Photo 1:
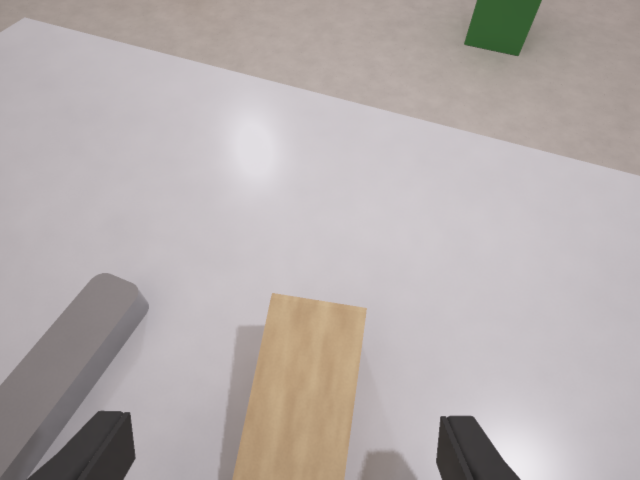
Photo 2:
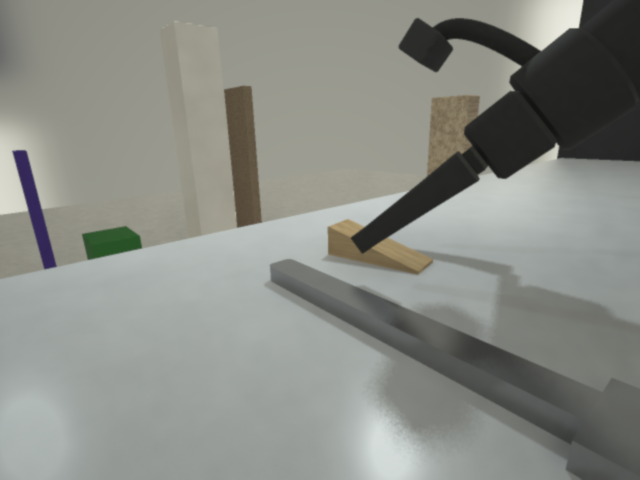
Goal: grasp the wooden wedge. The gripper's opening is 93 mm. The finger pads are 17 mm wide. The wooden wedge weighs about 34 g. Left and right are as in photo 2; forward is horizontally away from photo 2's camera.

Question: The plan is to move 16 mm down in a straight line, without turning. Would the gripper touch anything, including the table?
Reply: No.
